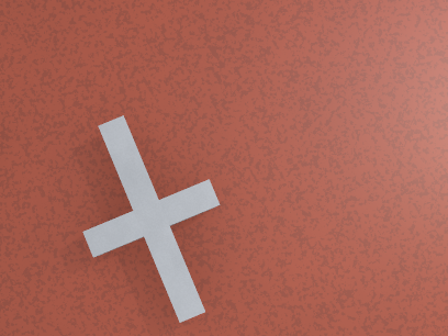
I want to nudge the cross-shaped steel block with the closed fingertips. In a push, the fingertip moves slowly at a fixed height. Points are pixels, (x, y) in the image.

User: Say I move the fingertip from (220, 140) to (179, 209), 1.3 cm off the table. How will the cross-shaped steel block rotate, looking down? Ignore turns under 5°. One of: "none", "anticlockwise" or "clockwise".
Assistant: clockwise

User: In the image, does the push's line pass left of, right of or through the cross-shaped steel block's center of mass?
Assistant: Right of it

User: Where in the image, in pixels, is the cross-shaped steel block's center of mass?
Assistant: (151, 219)

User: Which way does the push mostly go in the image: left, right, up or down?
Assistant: down
